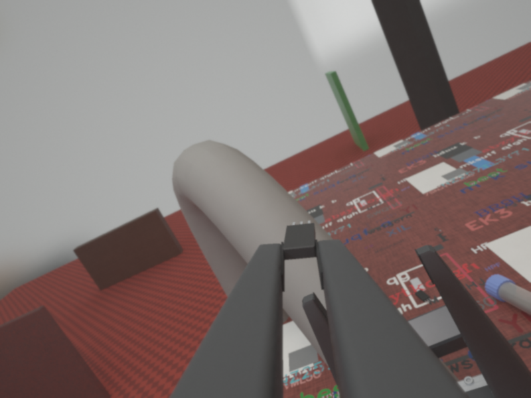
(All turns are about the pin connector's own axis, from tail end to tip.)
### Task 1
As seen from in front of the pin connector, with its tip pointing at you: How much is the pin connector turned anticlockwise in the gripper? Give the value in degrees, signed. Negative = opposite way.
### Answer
-4

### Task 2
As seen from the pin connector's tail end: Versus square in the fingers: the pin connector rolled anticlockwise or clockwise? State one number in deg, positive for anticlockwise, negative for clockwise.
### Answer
4

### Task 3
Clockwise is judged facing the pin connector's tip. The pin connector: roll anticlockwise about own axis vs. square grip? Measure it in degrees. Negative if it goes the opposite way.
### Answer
-4
